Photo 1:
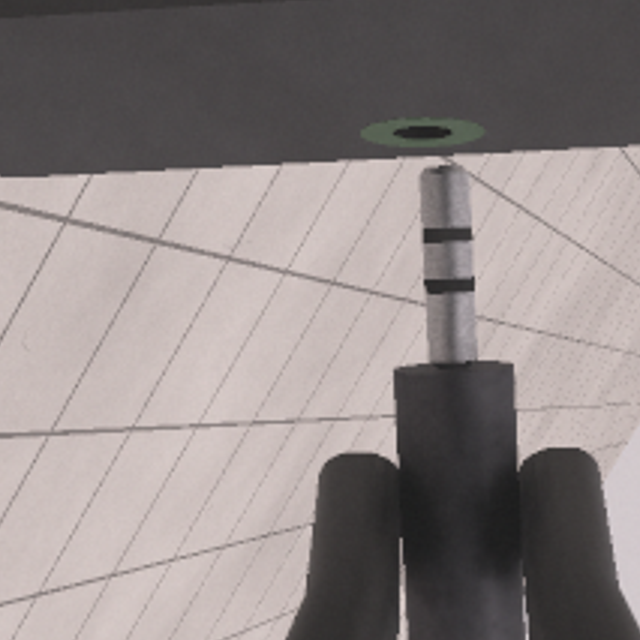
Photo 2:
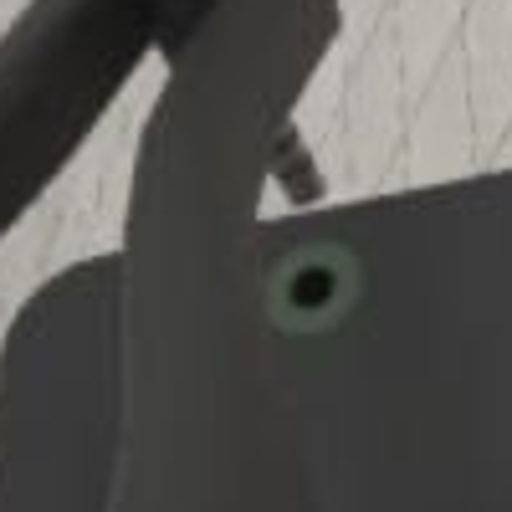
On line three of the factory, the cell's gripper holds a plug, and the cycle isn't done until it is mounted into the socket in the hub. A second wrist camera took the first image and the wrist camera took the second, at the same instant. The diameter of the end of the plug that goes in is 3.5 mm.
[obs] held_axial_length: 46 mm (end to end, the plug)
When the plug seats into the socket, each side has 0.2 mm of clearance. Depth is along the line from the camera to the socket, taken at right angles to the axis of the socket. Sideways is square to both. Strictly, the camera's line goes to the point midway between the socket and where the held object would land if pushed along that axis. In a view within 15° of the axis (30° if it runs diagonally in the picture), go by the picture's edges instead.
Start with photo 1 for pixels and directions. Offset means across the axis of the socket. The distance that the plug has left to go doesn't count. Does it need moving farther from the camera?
No.

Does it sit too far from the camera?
Yes.

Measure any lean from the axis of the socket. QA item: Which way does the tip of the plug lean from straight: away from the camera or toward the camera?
The tip leans 12° toward the camera.

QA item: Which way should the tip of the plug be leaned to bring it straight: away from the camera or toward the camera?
The tip should be leaned 12° away from the camera.

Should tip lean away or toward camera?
away

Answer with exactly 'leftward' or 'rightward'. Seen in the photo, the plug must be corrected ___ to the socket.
leftward

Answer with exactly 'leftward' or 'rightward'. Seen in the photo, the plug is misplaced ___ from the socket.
rightward

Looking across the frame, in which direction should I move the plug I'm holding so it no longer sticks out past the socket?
To the left.
